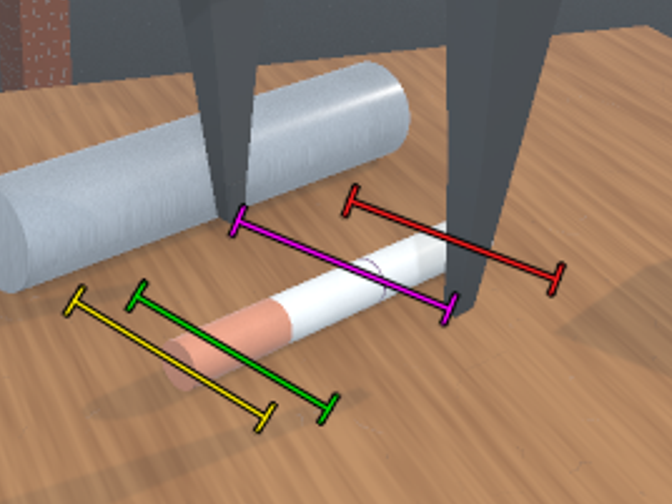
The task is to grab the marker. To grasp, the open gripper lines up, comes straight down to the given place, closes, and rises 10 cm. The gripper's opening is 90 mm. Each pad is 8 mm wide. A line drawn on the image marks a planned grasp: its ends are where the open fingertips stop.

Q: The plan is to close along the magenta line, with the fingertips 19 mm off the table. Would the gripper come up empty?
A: Yes.
